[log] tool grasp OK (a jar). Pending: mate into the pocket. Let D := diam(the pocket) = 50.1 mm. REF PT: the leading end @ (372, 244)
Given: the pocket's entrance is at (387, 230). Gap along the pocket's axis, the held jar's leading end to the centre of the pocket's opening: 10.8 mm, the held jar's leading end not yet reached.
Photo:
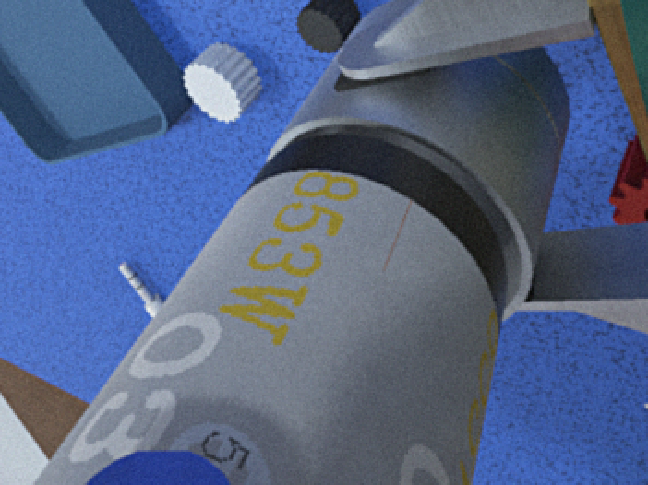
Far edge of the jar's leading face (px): (336, 322)
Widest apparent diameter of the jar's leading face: 252 px
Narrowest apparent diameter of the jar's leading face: 183 px
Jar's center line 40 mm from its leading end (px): (280, 456)
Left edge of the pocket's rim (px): (273, 166)
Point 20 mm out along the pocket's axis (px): (346, 319)
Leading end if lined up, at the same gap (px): (366, 275)
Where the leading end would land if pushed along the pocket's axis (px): (393, 199)
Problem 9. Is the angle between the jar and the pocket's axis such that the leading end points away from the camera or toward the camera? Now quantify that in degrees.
Away, 10°
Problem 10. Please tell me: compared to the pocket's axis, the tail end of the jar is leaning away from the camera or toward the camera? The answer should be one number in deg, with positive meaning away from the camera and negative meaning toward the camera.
-10
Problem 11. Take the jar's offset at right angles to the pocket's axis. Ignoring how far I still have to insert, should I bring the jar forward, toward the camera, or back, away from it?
I should bring it back.
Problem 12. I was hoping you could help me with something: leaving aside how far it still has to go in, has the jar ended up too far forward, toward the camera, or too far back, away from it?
forward
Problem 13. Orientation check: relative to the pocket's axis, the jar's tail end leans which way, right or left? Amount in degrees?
Right, 1°
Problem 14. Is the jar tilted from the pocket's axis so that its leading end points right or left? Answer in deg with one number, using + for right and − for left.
-1
